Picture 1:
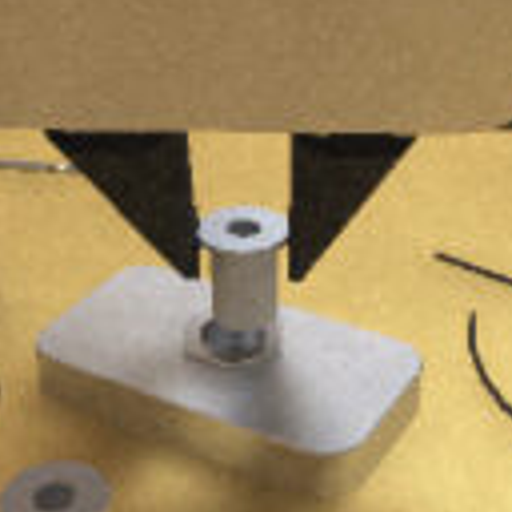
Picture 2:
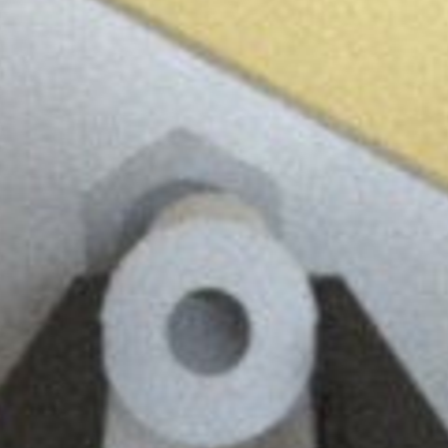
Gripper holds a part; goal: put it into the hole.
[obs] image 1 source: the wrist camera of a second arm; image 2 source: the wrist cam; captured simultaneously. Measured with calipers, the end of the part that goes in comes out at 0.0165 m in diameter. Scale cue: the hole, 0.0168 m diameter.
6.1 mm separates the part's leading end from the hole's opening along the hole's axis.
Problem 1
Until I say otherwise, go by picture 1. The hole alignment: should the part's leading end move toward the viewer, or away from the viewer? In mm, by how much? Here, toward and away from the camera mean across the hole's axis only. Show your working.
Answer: Picture 1: leading end at (245, 312), hole at (232, 332)
Picture 2: leading end at (209, 263), hole at (183, 247)
Let g be the gap along the axis, d the offset away from picture 1's camera, and s the offset to the right in picture 1
s ≈ 3.2 mm
In picture 1 it looks 4.8 mm out along the axis: 0.83 g + 0.55 d = 4.8
In picture 2 it looks 1.5 mm out along the axis: 0.26 g - 0.96 d - 0.13 s = 1.5
Solving: g = 6.0 mm, d = -0.4 mm
=> 0.4 mm away
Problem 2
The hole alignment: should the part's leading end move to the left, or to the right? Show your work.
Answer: Leading end at (245, 312), hole at (232, 332)
Gap along the axis ≈ 6.1 mm
Pushed straight in, it lands at (245, 333)
Its miss has a component of 12.7 px to the right
Scale that way ≈ 3.93 px/mm
Offset = 12.7 / 3.93 = 3.2 mm
=> left
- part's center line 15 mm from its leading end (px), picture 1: (244, 261)
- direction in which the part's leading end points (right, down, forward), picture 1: [-0.01, 0.86, 0.52]
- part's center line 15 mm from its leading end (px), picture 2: (209, 303)
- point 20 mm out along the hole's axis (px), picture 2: (179, 298)
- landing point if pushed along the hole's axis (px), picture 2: (209, 249)
